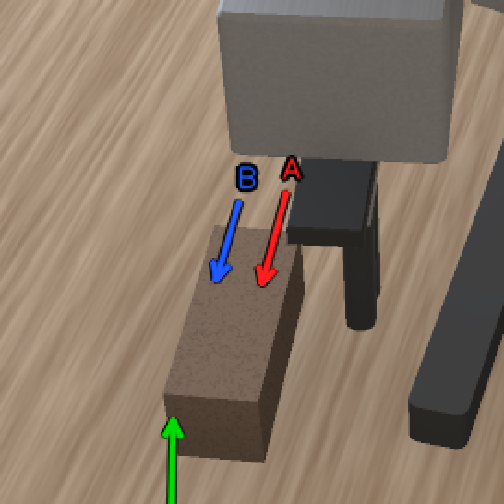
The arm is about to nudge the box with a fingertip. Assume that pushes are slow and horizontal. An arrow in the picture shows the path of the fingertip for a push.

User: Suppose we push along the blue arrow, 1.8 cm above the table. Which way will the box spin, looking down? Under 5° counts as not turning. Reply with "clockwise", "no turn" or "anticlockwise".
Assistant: anticlockwise

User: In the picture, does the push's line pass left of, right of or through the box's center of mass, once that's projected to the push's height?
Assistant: Left of it

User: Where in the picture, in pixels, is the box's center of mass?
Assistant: (238, 340)
